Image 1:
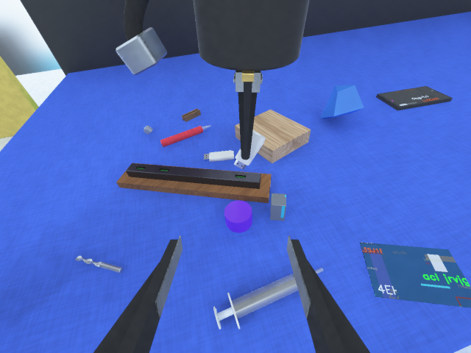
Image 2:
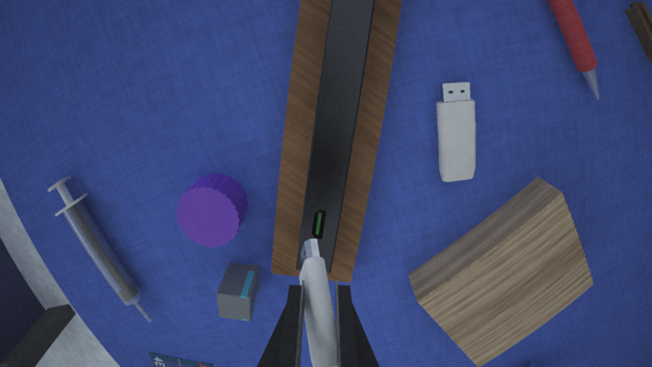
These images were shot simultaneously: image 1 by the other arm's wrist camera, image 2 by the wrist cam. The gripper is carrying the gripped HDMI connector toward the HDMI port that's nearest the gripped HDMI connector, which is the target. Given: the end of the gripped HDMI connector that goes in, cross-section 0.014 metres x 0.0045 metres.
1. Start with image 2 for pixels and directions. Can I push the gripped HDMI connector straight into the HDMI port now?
No. Tilt the gripped HDMI connector's tail end 11° to the left and 31° toward the viewer, pivoting on its leading end. Shift the gripped HDMI connector 4.0 mm to the right and 0.6 mm away from the viewer. Then push it straight in.
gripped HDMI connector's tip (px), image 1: (238, 166)
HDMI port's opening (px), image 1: (240, 176)
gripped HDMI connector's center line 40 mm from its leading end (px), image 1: (254, 141)
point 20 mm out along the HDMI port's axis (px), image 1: (239, 165)
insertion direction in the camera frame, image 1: [0.07, 0.72, 0.69]
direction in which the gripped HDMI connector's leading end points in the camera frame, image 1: [-0.47, 0.72, 0.52]
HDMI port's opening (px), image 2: (318, 224)
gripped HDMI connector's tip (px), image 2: (308, 247)
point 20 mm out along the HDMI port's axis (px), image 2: (317, 247)
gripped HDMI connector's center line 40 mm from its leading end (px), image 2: (323, 345)
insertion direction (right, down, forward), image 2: [0.00, -0.35, 0.94]
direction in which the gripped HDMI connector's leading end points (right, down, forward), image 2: [-0.16, -0.78, 0.61]
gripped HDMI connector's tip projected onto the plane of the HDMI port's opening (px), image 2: (309, 223)
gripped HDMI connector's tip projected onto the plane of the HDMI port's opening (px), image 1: (239, 178)
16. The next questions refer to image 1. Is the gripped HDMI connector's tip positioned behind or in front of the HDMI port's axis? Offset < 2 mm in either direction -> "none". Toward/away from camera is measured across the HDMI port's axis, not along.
in front
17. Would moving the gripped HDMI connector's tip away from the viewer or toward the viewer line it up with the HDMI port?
away
